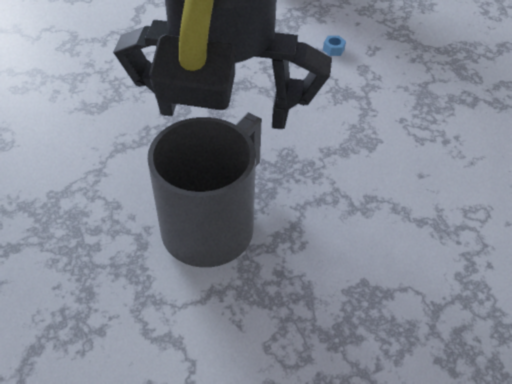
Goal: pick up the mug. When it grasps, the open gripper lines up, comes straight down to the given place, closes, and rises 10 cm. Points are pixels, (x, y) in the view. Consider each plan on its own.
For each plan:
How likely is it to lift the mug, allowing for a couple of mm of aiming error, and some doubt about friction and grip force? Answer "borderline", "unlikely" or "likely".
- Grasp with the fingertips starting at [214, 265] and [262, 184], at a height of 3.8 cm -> unlikely
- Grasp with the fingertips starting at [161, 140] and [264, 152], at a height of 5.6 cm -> likely
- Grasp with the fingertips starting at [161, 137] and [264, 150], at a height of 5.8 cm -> likely
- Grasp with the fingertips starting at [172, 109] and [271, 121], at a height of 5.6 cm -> borderline
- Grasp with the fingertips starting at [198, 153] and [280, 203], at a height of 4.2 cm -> unlikely
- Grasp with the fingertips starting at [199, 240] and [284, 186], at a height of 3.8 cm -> unlikely
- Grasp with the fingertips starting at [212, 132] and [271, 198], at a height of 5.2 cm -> likely
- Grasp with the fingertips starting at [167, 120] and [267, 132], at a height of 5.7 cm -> likely
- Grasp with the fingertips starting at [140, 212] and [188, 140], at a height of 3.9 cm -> unlikely
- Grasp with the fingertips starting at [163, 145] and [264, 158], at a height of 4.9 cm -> likely
